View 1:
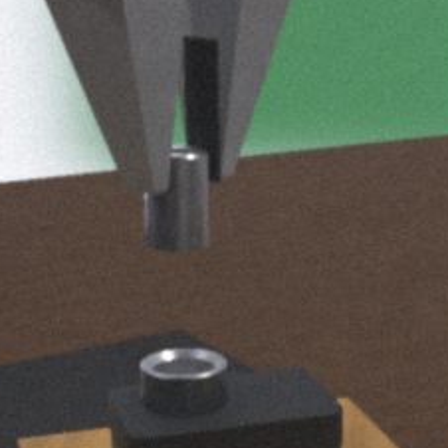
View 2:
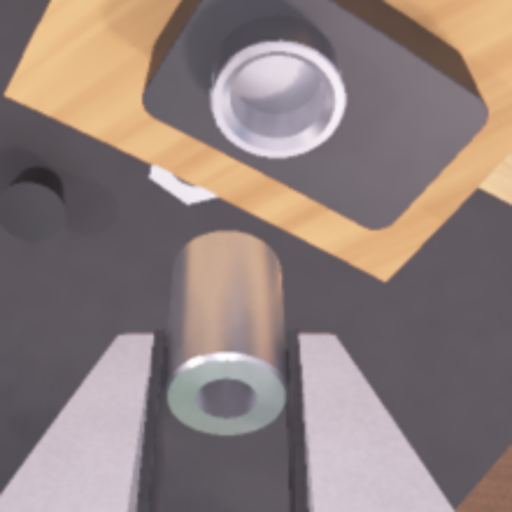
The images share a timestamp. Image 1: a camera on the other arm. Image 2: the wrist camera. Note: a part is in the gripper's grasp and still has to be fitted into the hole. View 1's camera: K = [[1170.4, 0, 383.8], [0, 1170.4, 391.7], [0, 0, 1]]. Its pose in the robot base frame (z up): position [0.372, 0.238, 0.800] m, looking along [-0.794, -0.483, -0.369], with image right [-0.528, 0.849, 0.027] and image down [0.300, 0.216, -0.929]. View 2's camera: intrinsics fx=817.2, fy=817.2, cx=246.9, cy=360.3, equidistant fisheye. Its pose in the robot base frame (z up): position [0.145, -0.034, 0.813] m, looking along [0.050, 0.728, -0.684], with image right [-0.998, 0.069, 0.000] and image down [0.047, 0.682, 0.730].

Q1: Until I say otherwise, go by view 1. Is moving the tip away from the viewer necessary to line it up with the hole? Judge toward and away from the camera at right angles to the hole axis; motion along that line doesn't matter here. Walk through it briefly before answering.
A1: View 1: tip at [177, 243], hole at [183, 362]
View 2: tip at [226, 273], hole at [278, 102]
Let g be the gap along the axis, d the offset away from view 1's camera, and s the offset to the right in view 1
s ≈ -0.4 mm
In view 1 it looks 30.0 mm out along the axis: 0.94 g + 0.34 d = 30.0
In view 2 it looks 23.8 mm out along the axis: 0.48 g - 0.58 d + 0.66 s = 23.8
Solving: g = 36.1 mm, d = -11.6 mm
Answer: Yes
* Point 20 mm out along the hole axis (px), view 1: [181, 291]
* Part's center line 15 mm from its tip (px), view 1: [176, 184]
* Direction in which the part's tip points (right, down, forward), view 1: [-0.04, 0.93, 0.36]
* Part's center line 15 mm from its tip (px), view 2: [226, 349]
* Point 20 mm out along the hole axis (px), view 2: [282, 165]
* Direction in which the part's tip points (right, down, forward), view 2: [-0.02, -0.74, 0.68]
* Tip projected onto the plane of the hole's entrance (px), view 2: [230, 141]
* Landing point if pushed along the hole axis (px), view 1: [183, 377]
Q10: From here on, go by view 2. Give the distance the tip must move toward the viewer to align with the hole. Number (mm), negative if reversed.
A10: 7.8
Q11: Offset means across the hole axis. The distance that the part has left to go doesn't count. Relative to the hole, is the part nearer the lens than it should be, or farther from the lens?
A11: Farther
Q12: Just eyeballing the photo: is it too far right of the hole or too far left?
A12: It's too far left.
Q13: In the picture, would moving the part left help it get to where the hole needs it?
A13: No
